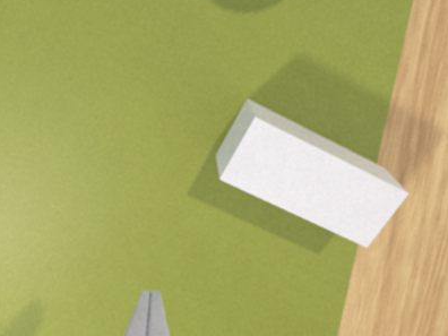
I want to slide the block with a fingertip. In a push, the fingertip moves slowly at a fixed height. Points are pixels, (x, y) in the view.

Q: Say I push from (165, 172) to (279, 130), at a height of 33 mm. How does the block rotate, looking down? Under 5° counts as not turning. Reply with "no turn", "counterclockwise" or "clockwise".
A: clockwise
